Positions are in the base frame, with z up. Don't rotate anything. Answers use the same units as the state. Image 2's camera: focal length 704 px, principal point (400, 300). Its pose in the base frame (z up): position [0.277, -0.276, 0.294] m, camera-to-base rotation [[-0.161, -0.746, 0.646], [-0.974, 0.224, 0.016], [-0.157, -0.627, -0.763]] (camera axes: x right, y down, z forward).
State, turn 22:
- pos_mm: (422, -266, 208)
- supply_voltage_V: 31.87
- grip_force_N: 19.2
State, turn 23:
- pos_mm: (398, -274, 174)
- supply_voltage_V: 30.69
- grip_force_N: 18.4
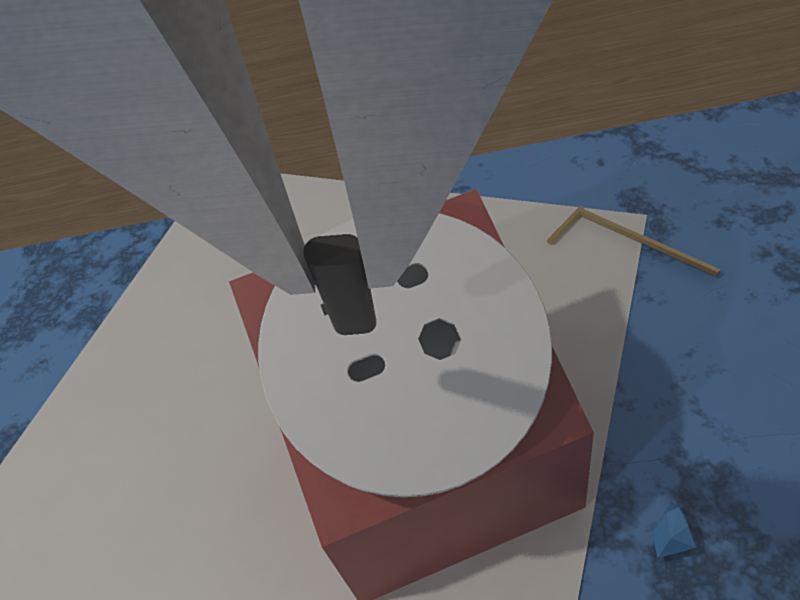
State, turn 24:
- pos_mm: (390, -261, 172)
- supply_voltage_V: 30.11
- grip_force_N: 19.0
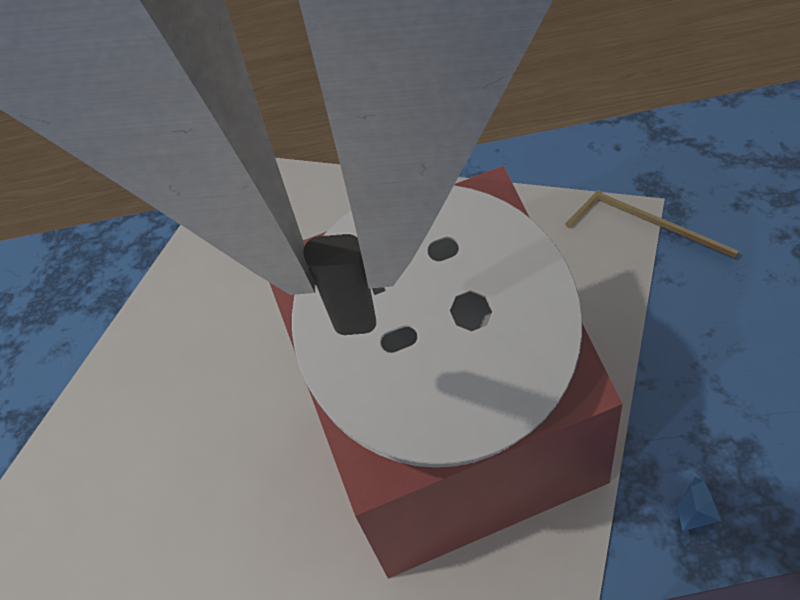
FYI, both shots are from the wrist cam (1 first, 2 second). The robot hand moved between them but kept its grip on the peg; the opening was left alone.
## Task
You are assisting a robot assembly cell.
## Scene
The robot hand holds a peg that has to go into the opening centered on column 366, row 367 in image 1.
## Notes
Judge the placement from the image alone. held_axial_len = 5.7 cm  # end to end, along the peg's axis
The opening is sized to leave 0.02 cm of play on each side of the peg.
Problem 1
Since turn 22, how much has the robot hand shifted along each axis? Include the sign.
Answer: (-32, 5, -36)
